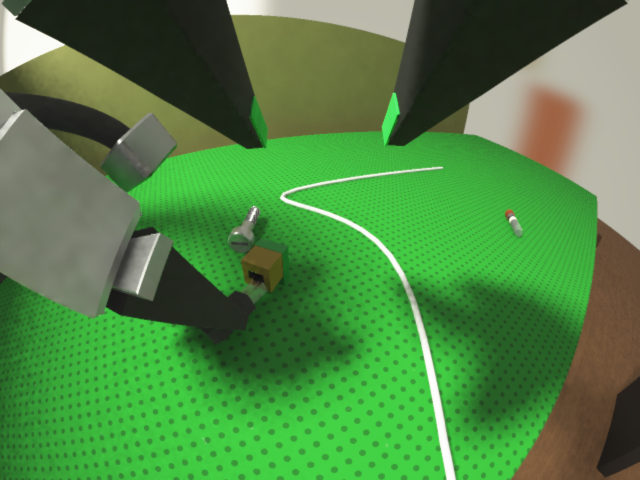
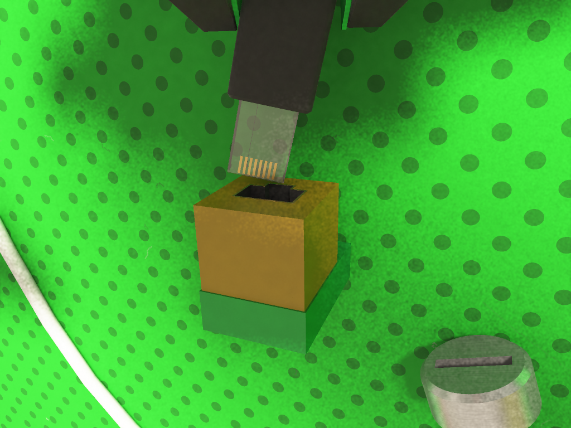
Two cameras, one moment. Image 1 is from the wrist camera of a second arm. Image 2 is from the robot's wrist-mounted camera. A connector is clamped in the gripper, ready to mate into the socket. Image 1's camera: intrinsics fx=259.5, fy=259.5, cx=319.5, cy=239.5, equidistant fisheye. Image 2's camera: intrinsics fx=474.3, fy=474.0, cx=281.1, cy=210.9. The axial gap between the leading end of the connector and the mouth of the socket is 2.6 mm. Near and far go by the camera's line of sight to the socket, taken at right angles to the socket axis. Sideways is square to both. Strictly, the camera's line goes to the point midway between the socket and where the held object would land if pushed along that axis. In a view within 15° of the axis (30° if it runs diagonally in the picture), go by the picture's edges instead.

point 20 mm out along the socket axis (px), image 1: (240, 295)
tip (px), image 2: (256, 174)
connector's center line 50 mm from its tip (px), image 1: (208, 335)
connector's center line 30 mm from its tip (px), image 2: (285, 21)
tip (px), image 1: (260, 284)
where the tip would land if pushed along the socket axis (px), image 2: (256, 185)
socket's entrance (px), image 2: (270, 193)
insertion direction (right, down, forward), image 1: [0.36, -0.53, 0.77]
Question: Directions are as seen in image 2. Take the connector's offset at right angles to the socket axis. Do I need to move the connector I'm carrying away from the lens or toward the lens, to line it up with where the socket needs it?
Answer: I need to move it toward the lens.
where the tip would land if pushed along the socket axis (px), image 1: (262, 282)
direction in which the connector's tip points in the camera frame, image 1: [0.54, -0.55, 0.64]
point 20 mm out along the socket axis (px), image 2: (266, 91)
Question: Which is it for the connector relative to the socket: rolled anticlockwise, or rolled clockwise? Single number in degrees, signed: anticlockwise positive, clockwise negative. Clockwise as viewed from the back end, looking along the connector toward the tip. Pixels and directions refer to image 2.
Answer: 21
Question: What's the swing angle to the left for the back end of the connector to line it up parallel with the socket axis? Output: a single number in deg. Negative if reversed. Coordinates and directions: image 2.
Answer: 13
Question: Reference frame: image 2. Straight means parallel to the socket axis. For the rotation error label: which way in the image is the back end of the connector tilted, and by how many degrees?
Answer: Right, 13°
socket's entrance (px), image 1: (256, 276)
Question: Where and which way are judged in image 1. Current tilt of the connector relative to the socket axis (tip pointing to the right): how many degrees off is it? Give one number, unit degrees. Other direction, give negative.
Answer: 7
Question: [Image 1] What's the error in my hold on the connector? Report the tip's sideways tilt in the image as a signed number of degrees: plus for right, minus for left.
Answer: 7°
